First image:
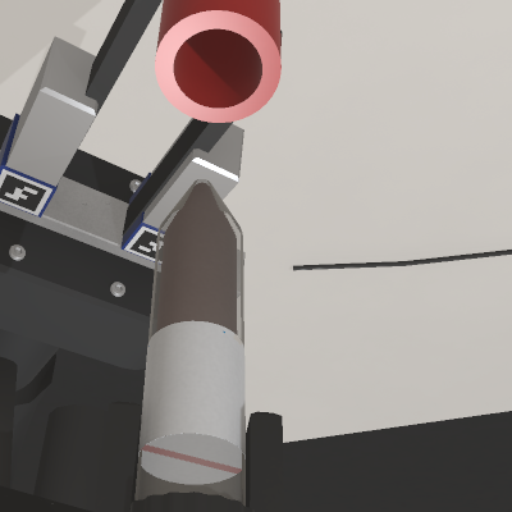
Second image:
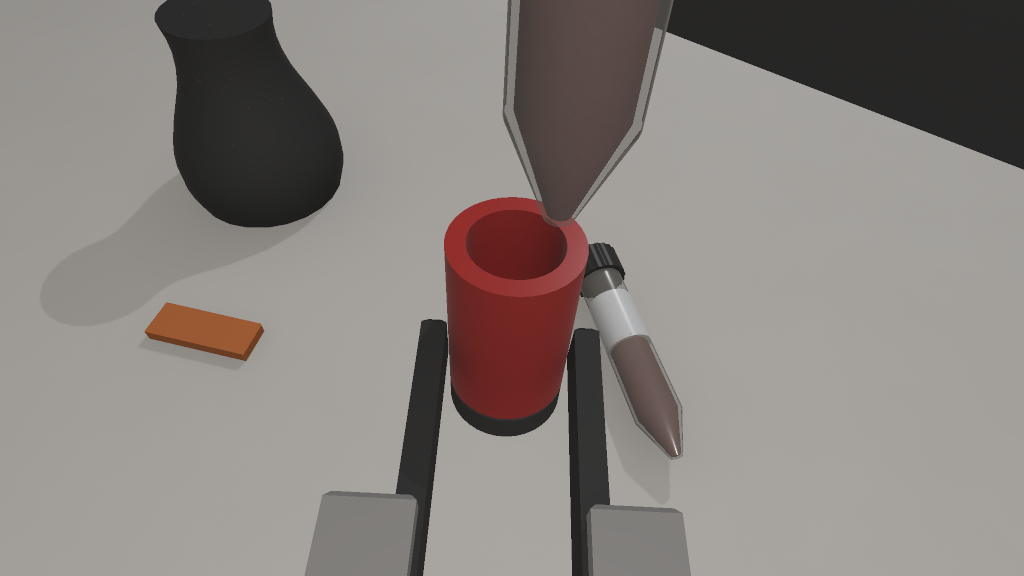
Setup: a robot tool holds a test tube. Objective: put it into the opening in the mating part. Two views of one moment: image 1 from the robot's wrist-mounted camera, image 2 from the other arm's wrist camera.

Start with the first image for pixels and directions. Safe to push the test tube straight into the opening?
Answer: Not yet. Swing the test tube's tail end 2° away from the viewer, pivoting on its tip. Shift the test tube 1.8 mm to the right and 15.2 mm toward the viewer. Then push it straight in.
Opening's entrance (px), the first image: (217, 70)
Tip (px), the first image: (202, 186)
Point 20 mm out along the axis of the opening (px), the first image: (214, 133)
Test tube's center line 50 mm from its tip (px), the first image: (195, 379)
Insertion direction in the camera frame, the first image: [0.04, -0.84, 0.55]
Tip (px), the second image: (558, 217)
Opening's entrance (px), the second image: (516, 242)
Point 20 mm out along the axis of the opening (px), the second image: (524, 150)
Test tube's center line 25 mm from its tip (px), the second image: (583, 40)
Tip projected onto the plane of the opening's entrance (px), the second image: (545, 303)
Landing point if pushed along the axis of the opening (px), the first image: (206, 129)
